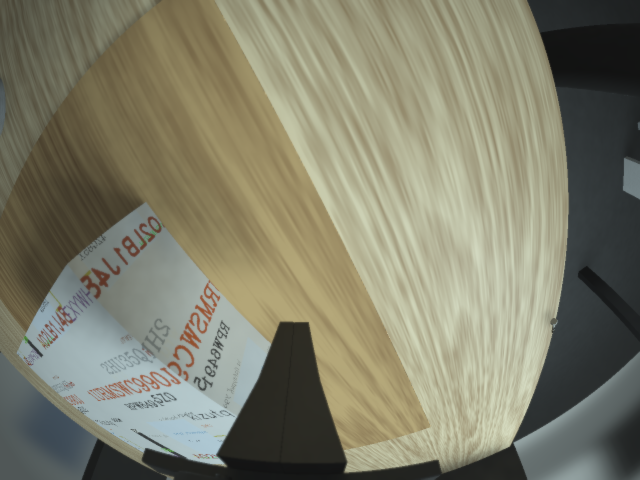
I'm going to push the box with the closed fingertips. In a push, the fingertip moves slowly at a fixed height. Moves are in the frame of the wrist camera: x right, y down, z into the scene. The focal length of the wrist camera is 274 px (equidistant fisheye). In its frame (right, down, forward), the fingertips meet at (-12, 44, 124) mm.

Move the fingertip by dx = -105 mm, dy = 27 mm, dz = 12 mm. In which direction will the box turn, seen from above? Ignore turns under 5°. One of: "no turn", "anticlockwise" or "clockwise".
anticlockwise

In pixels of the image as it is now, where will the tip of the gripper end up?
(136, 350)

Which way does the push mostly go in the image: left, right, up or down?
left

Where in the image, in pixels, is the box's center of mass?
(143, 381)

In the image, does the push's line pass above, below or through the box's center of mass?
Above it
